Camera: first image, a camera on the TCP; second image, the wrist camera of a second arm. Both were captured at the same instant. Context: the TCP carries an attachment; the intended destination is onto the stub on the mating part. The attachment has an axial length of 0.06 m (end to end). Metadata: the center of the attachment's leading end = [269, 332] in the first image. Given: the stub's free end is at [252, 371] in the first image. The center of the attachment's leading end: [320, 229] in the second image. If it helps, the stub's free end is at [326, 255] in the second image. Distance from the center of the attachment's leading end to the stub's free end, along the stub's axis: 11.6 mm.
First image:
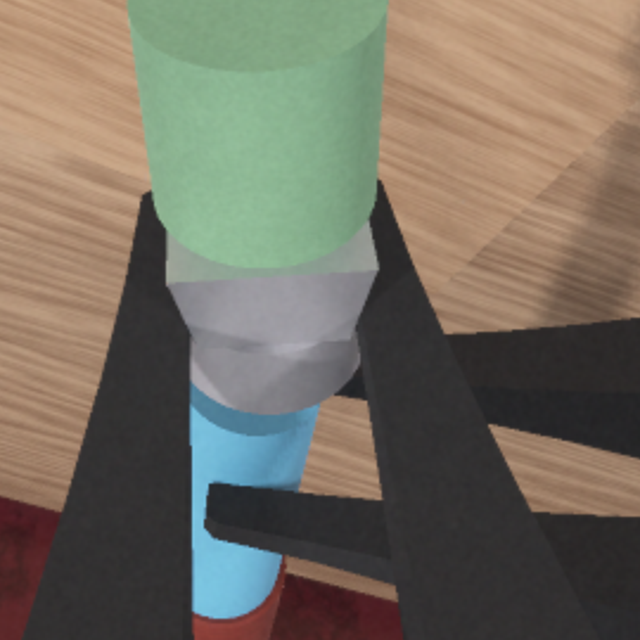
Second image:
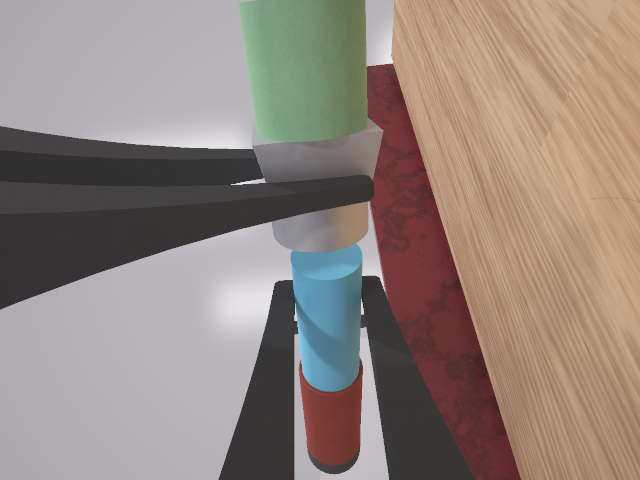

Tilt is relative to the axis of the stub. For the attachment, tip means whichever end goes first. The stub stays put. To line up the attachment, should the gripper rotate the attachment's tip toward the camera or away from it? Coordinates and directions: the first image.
Rotate the tip 3° toward the camera.

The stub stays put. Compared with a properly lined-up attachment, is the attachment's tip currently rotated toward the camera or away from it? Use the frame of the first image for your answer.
The tip is rotated 3° away from the camera.

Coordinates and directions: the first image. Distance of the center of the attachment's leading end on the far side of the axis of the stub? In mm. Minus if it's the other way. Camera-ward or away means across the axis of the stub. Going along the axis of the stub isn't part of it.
-1

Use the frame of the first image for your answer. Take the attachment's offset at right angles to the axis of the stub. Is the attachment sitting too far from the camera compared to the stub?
No

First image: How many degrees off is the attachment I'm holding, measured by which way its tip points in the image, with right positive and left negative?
8°

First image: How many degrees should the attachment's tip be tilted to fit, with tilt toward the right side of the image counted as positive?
-8°
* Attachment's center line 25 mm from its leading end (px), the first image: [265, 213]
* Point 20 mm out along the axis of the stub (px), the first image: [266, 285]
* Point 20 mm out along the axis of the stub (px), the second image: [324, 202]
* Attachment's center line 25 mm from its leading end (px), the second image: [314, 146]
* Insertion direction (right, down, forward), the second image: [0.04, 0.80, 0.60]
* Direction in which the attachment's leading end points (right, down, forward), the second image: [0.07, 0.87, 0.48]
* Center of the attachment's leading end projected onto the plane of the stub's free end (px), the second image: [322, 258]
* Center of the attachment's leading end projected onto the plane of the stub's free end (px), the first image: [261, 380]
